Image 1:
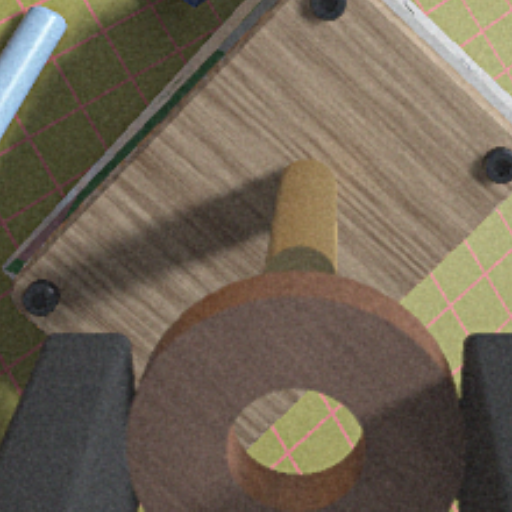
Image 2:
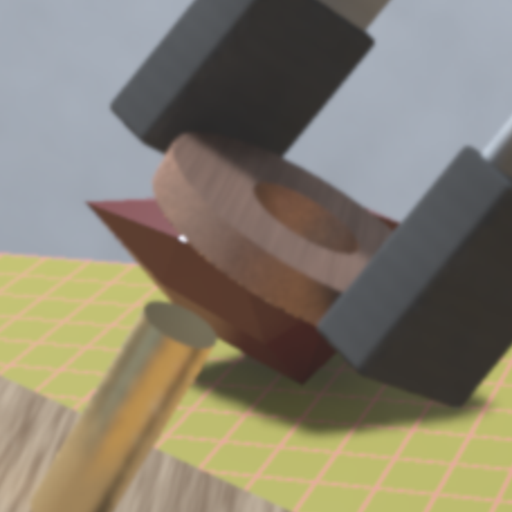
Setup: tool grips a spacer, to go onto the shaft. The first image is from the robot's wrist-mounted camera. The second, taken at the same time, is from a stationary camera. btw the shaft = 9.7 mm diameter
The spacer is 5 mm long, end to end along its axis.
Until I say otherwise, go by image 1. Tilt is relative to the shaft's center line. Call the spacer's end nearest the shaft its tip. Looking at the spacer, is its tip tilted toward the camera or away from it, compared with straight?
toward
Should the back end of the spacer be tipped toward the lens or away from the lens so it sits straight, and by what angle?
Toward the lens, 3°
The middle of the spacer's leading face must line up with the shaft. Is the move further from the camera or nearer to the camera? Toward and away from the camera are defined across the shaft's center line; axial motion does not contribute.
nearer
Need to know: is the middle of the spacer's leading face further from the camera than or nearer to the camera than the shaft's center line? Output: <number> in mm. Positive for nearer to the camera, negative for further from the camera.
-10
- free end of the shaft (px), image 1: [300, 281]
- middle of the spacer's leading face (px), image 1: [298, 416]
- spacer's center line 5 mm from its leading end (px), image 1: [296, 449]
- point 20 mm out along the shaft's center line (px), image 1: [292, 380]
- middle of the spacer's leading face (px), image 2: [285, 251]
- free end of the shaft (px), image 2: [180, 324]
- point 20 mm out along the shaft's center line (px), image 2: [260, 191]
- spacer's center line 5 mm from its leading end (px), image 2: [305, 219]
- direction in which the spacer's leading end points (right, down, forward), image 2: [-0.56, 0.81, 0.19]
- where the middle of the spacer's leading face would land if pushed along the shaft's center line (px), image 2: [239, 327]
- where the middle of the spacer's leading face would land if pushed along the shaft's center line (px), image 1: [301, 353]
